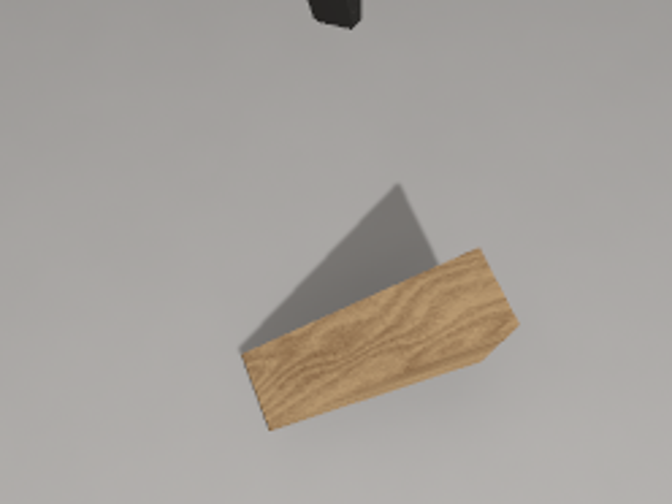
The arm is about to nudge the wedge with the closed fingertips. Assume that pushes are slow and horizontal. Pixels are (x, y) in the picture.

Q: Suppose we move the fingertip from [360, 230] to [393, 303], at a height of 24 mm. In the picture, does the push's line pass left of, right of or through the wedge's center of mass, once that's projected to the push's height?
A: Through it

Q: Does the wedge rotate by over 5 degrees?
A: No
